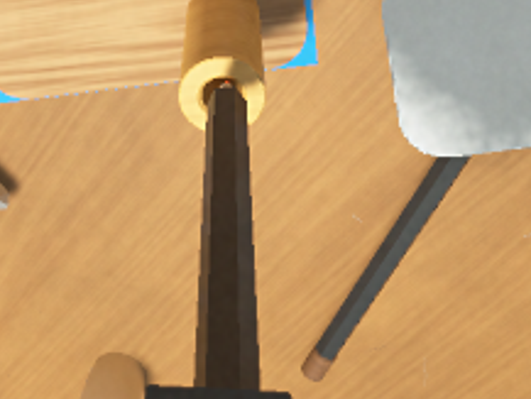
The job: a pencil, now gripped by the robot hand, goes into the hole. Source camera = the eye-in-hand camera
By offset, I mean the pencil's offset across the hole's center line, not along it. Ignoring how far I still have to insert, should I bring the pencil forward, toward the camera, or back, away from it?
I should bring it back.

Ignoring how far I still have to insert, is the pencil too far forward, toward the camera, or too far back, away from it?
It's too far forward.

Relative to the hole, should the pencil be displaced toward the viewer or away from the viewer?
Away from the viewer

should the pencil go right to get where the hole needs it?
no

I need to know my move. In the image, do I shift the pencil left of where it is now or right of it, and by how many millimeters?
Left of it, 1 mm

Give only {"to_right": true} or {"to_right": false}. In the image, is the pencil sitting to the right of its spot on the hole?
{"to_right": true}

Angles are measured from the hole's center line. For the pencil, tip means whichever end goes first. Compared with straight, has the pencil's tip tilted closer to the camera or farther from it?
Farther from the camera.
